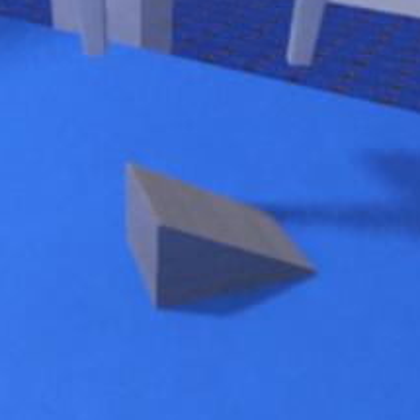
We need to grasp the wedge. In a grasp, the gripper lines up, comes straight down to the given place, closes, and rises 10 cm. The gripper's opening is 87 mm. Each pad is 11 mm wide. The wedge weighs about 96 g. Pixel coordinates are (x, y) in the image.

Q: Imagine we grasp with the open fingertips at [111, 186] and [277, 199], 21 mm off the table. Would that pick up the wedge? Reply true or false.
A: false
